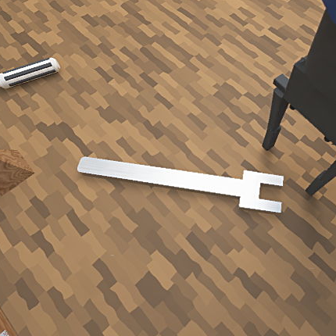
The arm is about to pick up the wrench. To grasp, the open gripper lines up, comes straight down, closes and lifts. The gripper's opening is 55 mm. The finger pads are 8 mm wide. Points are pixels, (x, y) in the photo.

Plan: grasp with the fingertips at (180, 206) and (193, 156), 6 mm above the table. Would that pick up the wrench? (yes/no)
yes
